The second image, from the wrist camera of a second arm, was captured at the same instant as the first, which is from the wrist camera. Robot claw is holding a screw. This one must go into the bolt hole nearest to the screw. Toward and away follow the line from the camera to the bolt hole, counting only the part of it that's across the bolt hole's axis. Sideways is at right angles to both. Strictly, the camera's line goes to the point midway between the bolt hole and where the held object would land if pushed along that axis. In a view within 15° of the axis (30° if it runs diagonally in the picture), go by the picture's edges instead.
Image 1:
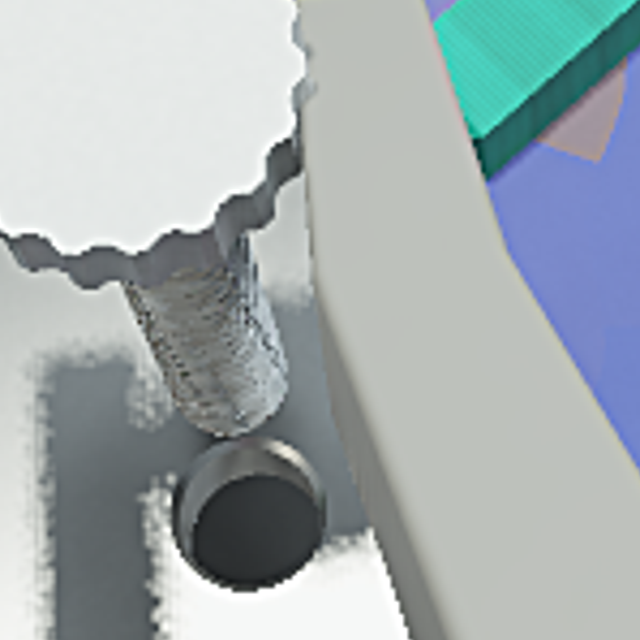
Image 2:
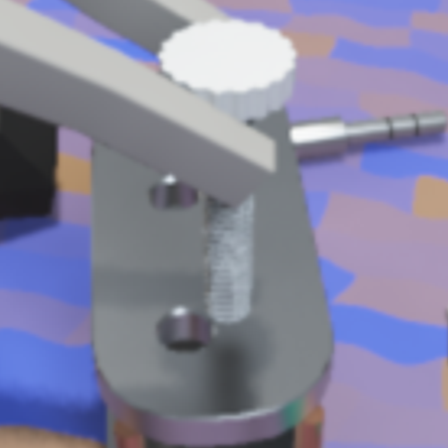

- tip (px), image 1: [230, 379]
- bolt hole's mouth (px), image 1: [248, 514]
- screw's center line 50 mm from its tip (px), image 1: [113, 77]
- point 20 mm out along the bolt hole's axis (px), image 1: [217, 431]
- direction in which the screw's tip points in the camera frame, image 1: [0.06, 0.38, 0.92]
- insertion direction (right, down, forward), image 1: [0.04, 0.38, 0.93]
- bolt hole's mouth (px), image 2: [185, 330]
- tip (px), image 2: [227, 307]
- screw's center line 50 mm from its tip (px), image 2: [227, 60]
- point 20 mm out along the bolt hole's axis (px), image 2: [181, 247]
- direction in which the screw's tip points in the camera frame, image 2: [-0.02, 0.64, 0.76]
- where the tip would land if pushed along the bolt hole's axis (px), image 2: [228, 331]
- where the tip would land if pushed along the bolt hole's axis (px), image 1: [239, 406]
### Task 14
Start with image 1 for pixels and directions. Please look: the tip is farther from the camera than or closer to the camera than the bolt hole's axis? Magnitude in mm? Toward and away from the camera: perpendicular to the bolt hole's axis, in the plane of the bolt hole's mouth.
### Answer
farther, 7.3 mm
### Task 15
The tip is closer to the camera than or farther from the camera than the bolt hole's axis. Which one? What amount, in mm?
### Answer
farther, 7.3 mm
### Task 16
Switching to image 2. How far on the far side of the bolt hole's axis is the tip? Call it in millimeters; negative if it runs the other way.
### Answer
-0.6
